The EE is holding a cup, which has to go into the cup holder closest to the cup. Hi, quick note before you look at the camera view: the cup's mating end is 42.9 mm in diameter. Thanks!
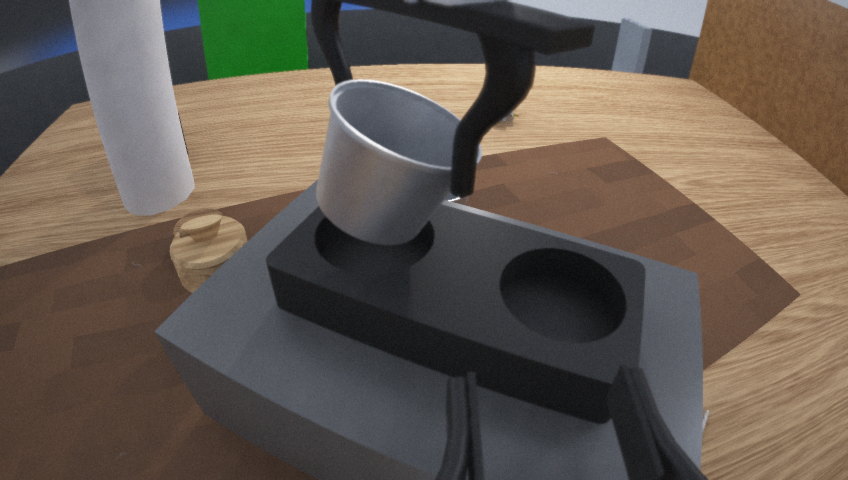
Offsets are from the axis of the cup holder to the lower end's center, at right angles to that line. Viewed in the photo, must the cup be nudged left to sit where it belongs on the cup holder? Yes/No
No
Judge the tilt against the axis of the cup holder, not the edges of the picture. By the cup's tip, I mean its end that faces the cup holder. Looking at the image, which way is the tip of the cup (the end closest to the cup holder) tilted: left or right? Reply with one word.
left
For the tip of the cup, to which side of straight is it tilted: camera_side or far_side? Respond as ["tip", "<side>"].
["tip", "far_side"]
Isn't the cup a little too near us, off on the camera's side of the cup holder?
Yes
